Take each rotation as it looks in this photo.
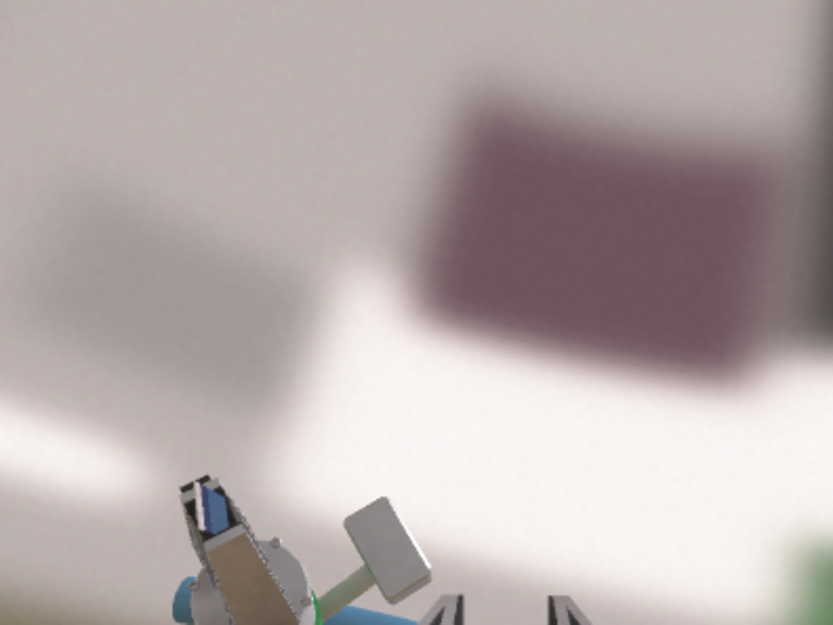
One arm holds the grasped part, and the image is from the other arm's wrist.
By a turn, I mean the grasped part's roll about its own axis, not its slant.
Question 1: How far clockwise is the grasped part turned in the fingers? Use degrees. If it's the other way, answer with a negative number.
20
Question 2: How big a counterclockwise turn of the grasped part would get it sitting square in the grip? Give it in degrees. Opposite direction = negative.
20
